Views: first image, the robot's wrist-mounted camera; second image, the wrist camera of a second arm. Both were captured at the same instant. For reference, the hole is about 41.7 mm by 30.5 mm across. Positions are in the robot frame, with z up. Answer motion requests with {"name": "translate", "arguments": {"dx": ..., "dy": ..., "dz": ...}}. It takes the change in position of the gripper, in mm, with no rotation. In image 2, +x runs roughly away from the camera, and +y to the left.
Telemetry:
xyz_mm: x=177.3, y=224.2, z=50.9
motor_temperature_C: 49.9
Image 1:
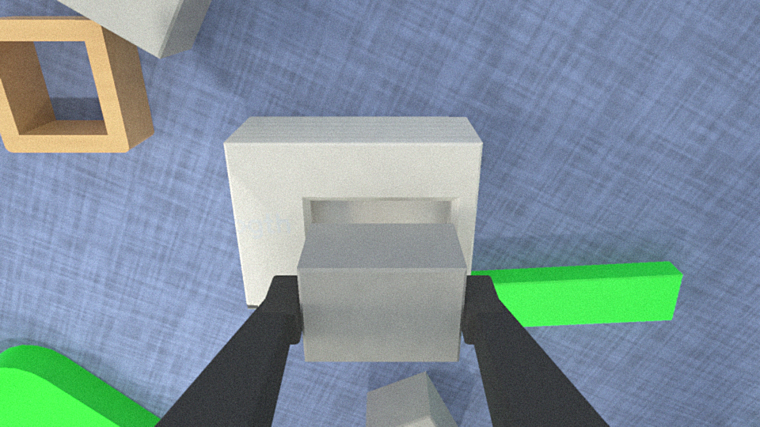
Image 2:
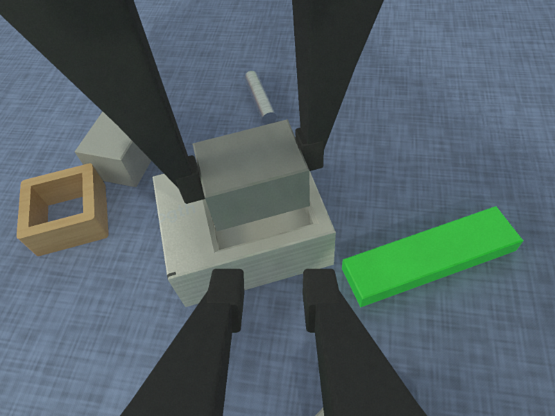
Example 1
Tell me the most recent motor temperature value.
49.9 C

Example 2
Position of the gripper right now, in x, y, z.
x=177.3, y=224.2, z=50.9
